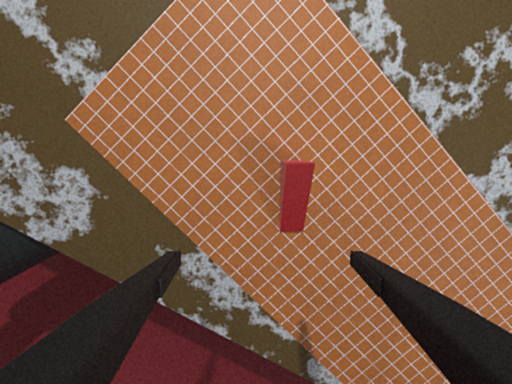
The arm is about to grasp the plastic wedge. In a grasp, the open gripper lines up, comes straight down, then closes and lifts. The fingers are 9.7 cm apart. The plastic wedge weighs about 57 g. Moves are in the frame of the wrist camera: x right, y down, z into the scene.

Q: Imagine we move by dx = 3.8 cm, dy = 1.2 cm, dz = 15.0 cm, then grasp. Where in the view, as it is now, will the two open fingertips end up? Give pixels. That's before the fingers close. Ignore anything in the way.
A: (251, 235) and (335, 235)

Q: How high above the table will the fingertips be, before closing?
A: 1.8 cm

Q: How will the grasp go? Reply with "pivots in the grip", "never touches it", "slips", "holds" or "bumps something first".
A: never touches it
